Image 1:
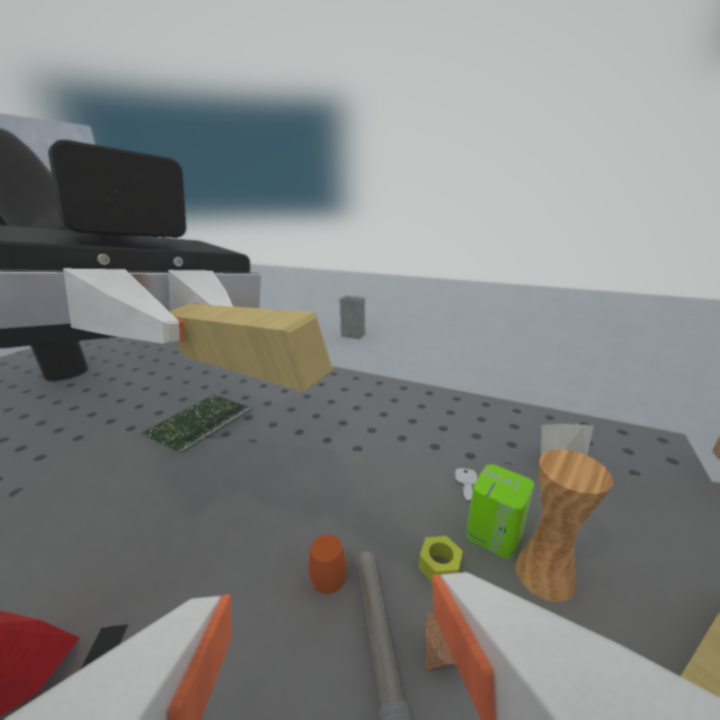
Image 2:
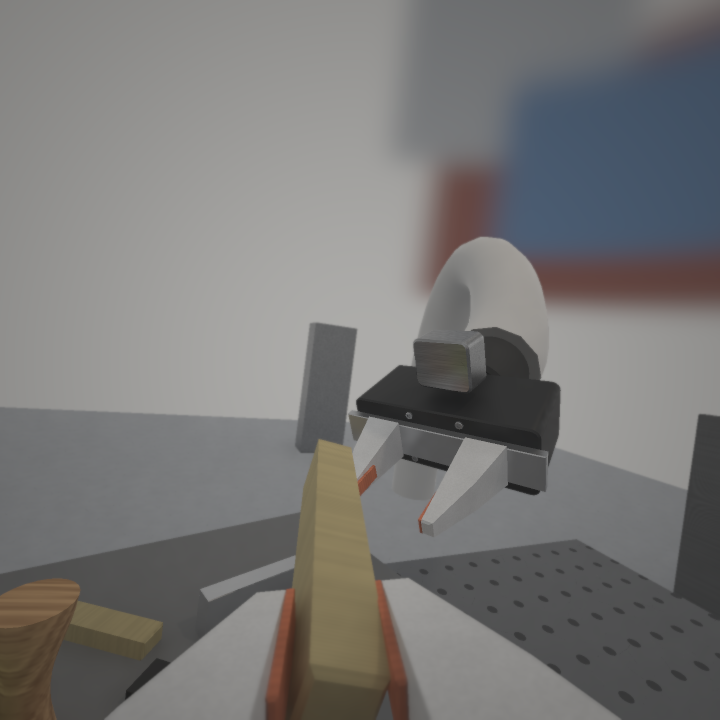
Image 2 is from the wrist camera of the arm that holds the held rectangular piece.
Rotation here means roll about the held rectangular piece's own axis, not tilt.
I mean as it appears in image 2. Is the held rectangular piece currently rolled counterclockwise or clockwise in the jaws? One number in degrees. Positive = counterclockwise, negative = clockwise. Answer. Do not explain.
-19
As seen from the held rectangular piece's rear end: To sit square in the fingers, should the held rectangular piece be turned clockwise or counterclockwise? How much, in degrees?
19° counterclockwise
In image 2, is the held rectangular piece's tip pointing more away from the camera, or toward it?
away
